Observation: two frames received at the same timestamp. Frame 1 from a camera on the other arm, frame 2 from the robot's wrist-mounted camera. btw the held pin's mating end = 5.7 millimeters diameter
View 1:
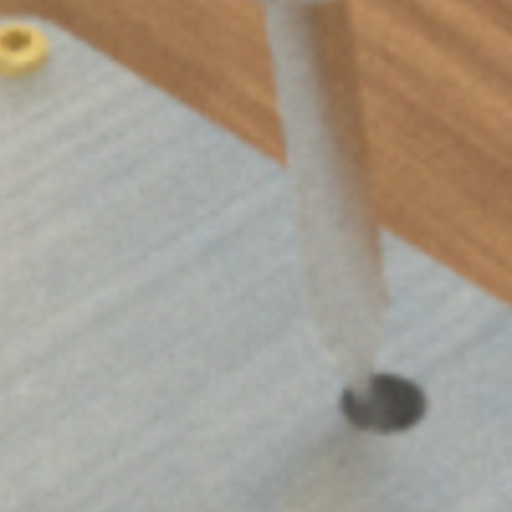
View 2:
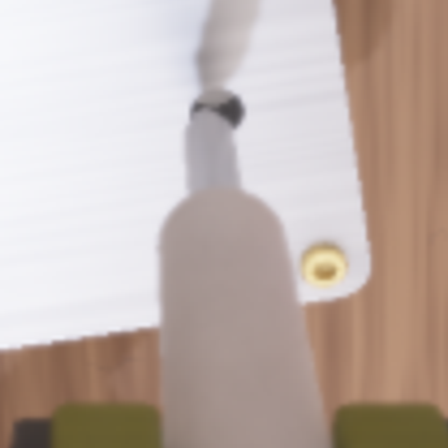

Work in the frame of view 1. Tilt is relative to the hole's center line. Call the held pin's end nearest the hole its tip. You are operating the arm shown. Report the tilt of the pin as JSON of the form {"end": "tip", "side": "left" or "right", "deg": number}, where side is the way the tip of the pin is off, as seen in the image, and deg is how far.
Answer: {"end": "tip", "side": "right", "deg": 9.0}

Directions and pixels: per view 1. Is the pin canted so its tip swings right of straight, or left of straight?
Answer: Right

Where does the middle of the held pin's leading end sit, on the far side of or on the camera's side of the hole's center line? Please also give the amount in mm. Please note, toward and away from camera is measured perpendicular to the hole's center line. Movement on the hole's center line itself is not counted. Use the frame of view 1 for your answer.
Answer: 0 mm

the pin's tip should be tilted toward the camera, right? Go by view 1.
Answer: no
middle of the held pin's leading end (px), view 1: (363, 402)
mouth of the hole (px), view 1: (383, 403)
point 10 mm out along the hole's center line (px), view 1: (389, 300)
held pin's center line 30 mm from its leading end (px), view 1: (311, 36)
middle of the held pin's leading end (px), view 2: (204, 110)
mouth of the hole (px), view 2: (217, 112)
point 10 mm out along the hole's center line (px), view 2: (224, 162)
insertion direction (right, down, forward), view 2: [0.00, -0.42, 0.91]
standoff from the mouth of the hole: 0 mm
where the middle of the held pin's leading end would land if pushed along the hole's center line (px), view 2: (204, 108)
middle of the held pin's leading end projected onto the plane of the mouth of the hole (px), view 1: (363, 406)
